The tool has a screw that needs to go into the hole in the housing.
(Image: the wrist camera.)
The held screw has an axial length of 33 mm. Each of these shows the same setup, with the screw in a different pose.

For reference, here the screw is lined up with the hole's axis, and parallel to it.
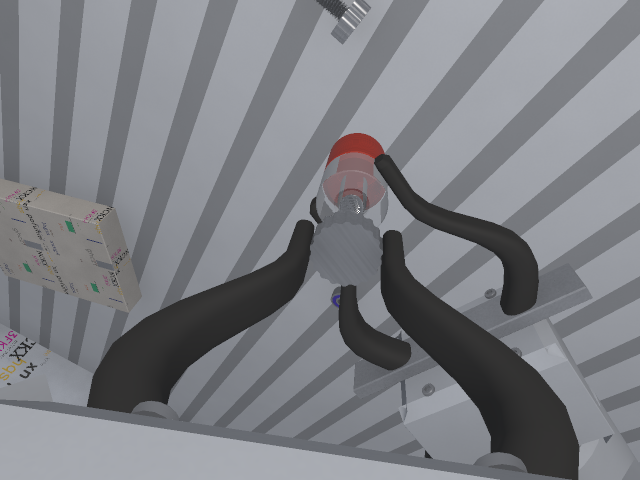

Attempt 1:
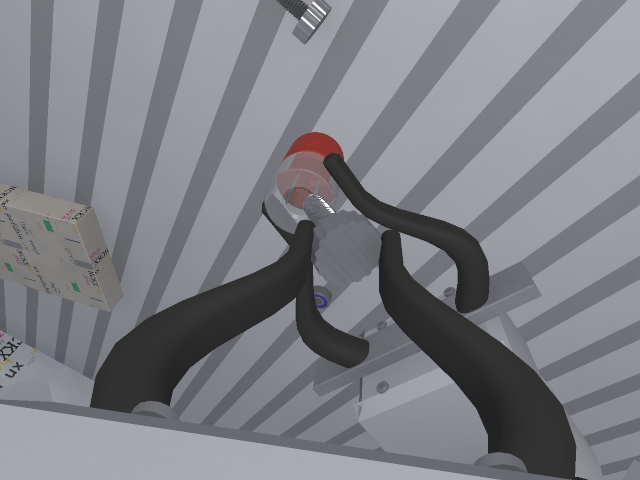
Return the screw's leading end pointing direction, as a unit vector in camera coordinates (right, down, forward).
[-0.29, -0.45, 0.84]
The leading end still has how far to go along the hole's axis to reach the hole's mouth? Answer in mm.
2 mm

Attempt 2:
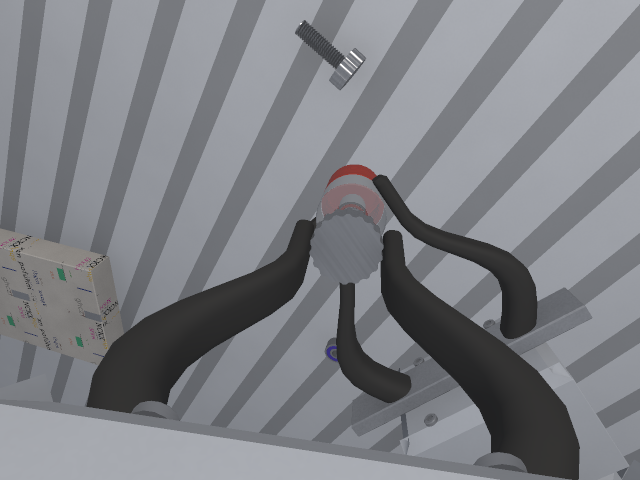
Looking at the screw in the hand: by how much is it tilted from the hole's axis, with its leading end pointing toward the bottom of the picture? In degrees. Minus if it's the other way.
0.0
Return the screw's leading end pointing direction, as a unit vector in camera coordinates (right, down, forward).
[0.11, -0.29, 0.95]
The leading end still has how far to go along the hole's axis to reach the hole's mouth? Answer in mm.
Hard to tell from nearly end-on: about 0 to 5 mm. A look from the side would settle it.

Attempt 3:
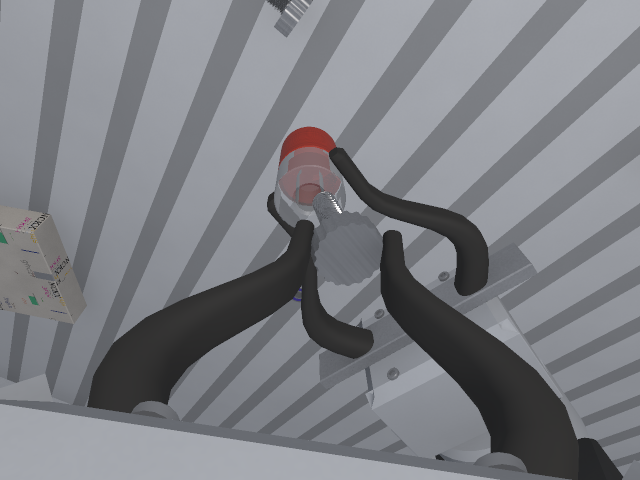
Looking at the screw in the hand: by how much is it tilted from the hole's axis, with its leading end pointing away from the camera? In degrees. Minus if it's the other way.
-1.9
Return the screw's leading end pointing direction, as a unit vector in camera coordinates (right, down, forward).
[-0.19, -0.49, 0.85]
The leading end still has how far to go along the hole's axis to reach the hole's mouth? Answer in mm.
2 mm

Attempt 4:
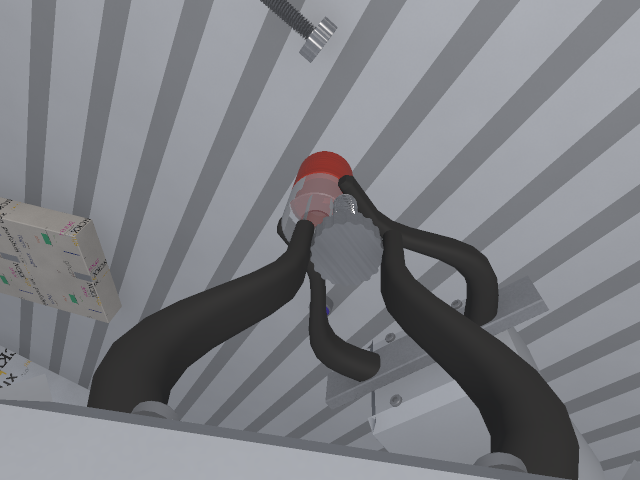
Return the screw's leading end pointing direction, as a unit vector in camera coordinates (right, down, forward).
[0.04, -0.46, 0.89]
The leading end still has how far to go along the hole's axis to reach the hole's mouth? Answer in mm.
0 mm

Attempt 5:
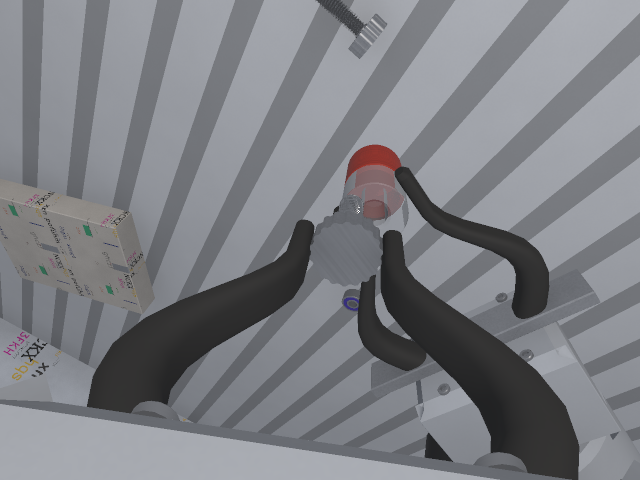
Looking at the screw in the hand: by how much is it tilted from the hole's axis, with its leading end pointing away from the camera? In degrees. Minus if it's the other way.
0.0
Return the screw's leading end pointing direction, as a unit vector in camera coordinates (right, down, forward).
[0.11, -0.45, 0.88]
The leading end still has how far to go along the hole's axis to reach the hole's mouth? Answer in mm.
8 mm

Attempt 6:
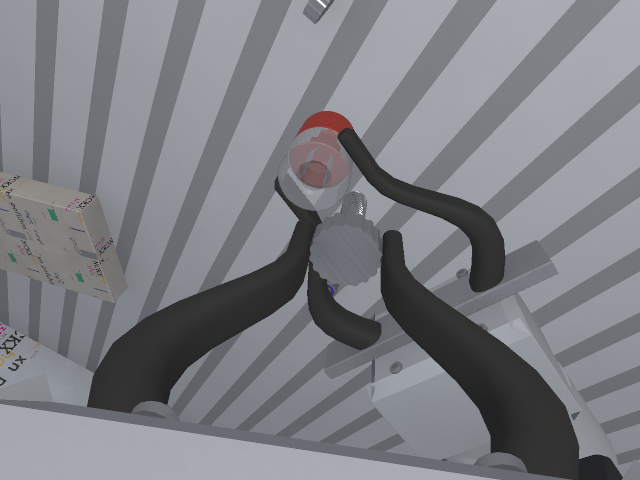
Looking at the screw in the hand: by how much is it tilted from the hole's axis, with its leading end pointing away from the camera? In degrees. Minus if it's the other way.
-3.5
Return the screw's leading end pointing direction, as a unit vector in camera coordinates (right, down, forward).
[0.15, -0.50, 0.85]
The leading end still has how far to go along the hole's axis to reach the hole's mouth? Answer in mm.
2 mm

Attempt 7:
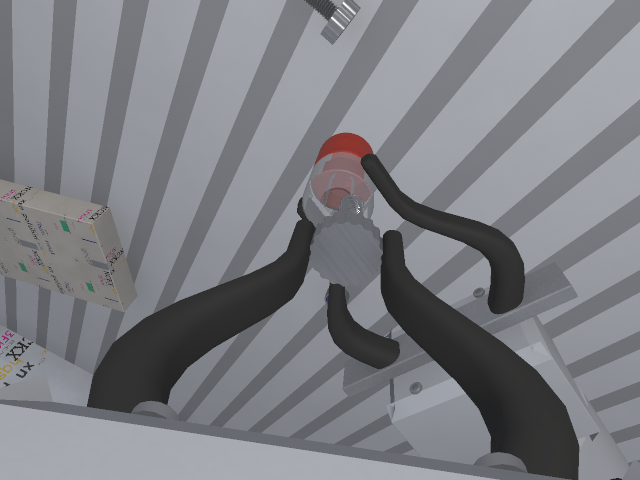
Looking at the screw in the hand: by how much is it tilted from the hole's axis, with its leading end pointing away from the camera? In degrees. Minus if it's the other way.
0.0
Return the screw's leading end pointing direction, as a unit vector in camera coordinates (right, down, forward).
[0.11, -0.45, 0.88]
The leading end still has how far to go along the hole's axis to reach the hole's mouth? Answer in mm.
1 mm
